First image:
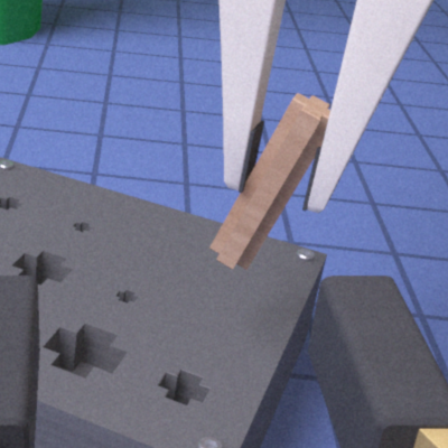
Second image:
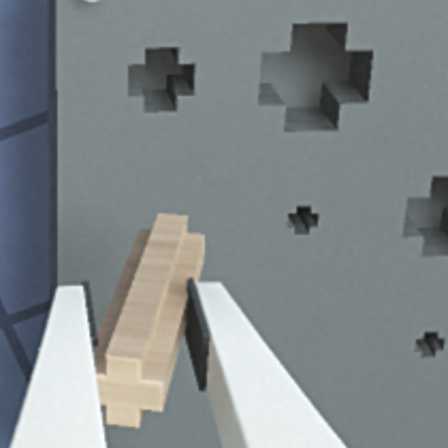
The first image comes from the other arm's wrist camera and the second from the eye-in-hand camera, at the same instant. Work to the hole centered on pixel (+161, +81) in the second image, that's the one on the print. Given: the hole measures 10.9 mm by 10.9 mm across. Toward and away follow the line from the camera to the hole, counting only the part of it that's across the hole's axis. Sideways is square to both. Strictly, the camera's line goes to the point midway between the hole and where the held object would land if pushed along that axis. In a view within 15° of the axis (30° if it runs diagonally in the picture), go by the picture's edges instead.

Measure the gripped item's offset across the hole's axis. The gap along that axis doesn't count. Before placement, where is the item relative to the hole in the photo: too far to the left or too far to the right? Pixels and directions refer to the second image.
It's too far to the left.
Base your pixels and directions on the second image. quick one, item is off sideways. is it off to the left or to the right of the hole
to the left
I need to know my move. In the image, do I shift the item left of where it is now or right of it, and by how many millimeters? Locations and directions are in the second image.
Right of it, 7 mm
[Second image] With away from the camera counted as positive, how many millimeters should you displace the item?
-15 mm
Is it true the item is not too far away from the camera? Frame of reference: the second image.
No
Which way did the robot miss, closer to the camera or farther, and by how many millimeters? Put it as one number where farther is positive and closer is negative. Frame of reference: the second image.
+15 mm
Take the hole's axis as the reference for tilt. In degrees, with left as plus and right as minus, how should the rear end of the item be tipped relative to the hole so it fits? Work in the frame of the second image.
-16°
